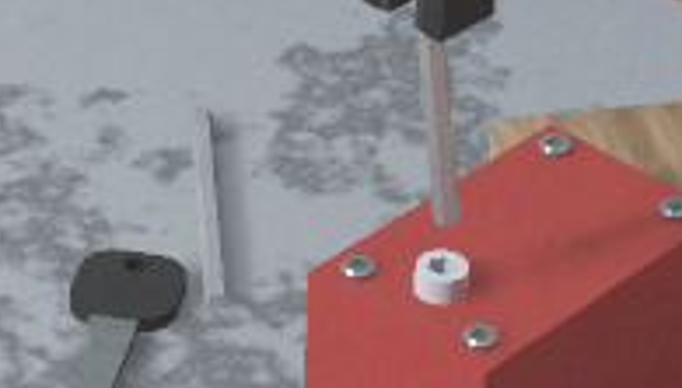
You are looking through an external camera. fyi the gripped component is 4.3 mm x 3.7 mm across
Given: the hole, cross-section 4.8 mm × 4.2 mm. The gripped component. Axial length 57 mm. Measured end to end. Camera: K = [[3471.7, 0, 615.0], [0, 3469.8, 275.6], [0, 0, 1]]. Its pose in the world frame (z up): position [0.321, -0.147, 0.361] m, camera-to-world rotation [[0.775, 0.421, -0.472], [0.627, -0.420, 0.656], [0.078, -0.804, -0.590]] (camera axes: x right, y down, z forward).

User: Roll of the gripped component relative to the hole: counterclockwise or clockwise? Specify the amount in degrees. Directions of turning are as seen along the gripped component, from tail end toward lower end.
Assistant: Unclear from this view: probably between 32 degrees clockwise and 18 degrees counterclockwise. I'd look again from closer, or from another side.
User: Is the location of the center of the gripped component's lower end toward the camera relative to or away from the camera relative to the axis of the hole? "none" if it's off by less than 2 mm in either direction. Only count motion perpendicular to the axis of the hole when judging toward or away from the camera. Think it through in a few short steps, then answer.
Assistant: Lower end at x=447, y=219, hole at x=442, y=265
Gap along the axis ≈ 9.1 mm
Pushed straight in, it lands at x=444, y=267
Its miss has a component of 1.8 px toward the camera
Scale that way ≈ 3.85 px/mm
Offset = 1.8 / 3.85 = 0.5 mm
So: none
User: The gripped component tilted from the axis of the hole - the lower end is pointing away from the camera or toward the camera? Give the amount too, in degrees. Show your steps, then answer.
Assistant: If it were straight, the gripped component would be seen about 55° from end-on
It's seen about 53° from end-on
Its tail end leans 55 - 53 = 2° toward the camera, so its lower end points away from the camera
So: away, 2 degrees
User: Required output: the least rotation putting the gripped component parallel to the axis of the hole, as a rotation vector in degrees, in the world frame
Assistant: [-6, 4, 0]
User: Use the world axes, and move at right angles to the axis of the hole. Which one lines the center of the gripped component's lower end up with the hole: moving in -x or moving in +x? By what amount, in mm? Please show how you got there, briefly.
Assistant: Move right ≈ -0.3 mm, along [0.77, 0.63, 0.00]
Move away from the camera ≈ 0.5 mm, along [-0.63, 0.77, 0.00]
x: -0.3 × 0.77 + 0.5 × -0.63 = -0.5 mm
So: -x, 0.5 mm
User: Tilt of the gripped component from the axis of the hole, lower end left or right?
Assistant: right
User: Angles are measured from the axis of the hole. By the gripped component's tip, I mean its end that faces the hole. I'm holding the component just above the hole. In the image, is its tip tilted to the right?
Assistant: Yes
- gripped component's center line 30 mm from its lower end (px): x=433, y=56
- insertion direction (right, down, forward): [-0.08, 0.80, 0.59]
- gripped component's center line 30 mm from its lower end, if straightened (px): x=457, y=53
